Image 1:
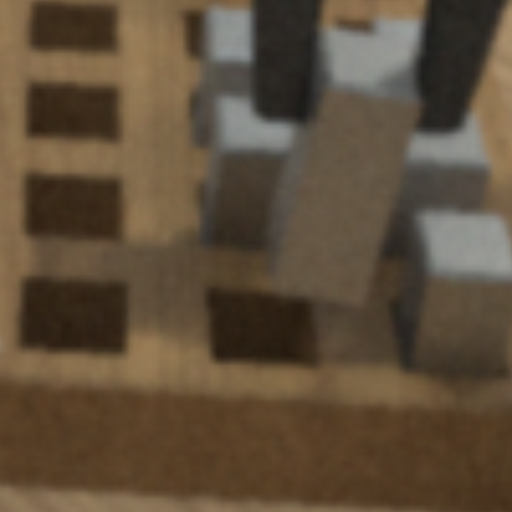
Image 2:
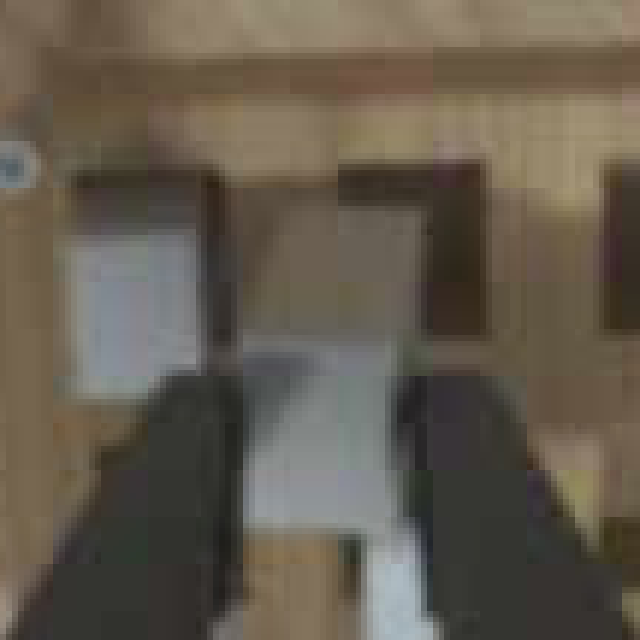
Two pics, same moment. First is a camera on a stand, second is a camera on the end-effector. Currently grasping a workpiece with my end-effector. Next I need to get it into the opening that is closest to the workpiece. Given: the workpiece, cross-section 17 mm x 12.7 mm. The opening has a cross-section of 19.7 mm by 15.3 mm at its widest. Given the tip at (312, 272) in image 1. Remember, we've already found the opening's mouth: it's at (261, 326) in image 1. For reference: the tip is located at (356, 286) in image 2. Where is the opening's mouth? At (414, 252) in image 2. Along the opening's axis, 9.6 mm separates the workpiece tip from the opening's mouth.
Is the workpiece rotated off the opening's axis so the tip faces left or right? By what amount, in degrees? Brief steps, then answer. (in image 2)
Tip at (356, 286)
30 mm back along its center line: (321, 429)
If it were straight, that would be at (360, 427)
The difference has a component of 38.3 px left
At about 12.48 px/mm, that's 38.3 / 12.48 = 3.1 mm
Its tail end leans asin(3.1 / 30) = 6° that way, so its tip points right
Answer: 6° right
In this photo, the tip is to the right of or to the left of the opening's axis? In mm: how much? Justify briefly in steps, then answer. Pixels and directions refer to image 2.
Tip at (356, 286), opening at (414, 252)
Gap along the axis ≈ 9.6 mm
Pushed straight in, it lands at (356, 251)
Its miss has a component of 58.2 px left
Scale that way ≈ 9.88 px/mm
Offset = 58.2 / 9.88 = 5.9 mm
Answer: 5.9 mm left
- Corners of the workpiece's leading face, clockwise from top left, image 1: (271, 237), (348, 250), (355, 308), (275, 294)
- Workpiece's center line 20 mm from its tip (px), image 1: (348, 144)
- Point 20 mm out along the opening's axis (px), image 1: (279, 202)
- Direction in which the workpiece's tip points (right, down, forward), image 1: [-0.16, 0.78, 0.60]
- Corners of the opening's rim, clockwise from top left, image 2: (335, 163), (489, 159), (490, 339), (341, 343)
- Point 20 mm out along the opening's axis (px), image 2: (423, 331)
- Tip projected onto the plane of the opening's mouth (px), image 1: (303, 330)
